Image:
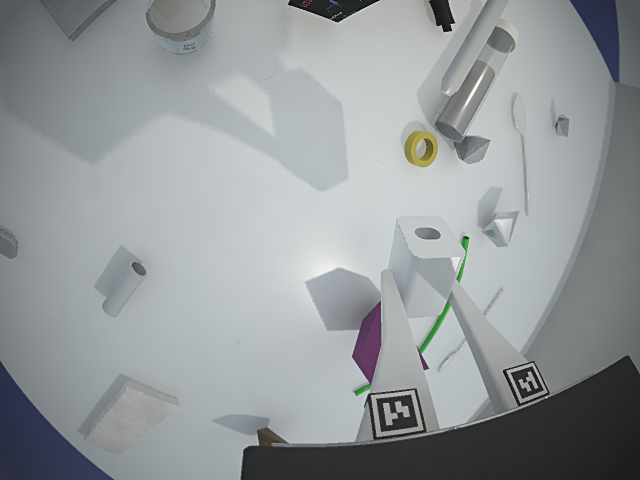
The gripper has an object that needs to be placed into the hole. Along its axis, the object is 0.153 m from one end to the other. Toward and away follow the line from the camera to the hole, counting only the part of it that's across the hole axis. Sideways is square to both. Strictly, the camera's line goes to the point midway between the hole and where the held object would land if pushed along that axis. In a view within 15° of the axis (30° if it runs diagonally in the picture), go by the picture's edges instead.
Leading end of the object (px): [444, 93]
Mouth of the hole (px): [427, 233]
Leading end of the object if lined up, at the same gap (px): [452, 94]
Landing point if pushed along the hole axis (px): [422, 231]
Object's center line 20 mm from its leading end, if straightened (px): [449, 41]

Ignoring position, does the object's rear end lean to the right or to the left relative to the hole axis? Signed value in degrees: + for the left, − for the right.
-23

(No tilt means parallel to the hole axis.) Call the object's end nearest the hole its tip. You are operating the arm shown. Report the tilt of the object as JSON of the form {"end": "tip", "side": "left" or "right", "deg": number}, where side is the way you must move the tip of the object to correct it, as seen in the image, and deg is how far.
{"end": "tip", "side": "right", "deg": 23}

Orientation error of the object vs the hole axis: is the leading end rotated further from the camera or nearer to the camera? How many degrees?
12° nearer

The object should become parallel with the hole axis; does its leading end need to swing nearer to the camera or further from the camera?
Further

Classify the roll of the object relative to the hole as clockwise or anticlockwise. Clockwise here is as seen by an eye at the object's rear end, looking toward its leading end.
Anticlockwise

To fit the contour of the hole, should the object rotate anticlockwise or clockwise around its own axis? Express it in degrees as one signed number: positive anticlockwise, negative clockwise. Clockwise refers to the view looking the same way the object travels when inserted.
-17
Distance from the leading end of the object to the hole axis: 2.9 mm
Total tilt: 26°
